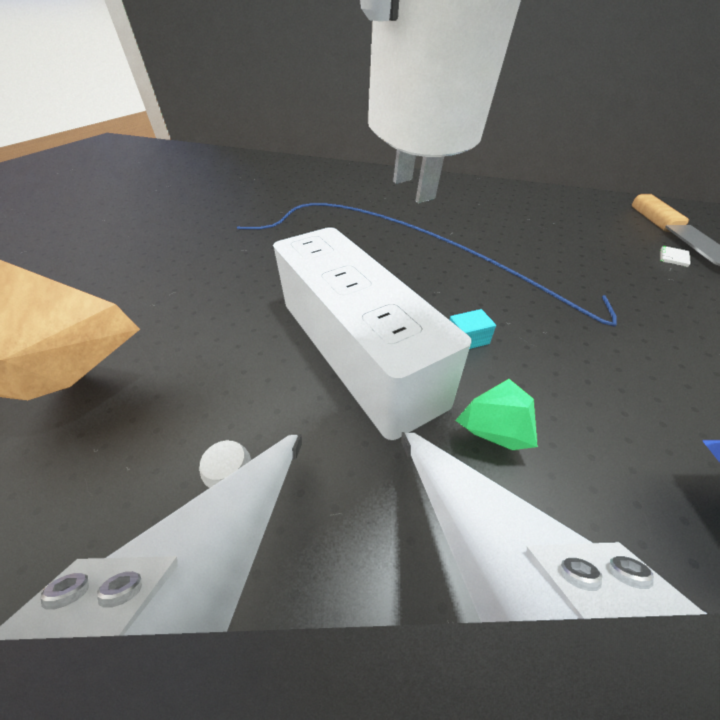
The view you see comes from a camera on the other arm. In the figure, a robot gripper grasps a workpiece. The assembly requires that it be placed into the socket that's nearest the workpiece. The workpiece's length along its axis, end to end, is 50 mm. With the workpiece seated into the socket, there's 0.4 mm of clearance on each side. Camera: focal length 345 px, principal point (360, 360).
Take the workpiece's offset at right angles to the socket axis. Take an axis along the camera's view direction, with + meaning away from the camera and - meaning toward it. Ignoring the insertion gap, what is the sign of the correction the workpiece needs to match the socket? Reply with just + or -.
+
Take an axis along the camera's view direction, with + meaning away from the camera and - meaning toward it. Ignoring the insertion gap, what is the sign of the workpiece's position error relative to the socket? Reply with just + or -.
-
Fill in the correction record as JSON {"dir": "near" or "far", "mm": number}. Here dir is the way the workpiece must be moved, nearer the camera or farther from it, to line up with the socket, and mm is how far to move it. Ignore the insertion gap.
{"dir": "far", "mm": 10.3}
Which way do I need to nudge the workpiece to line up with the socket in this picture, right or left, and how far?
Left, 4.5 mm
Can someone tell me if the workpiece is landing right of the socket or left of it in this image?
It's landing right of it.
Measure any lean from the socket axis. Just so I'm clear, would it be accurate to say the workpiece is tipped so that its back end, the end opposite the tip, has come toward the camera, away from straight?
Yes
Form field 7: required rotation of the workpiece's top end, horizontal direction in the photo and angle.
Left, 4°
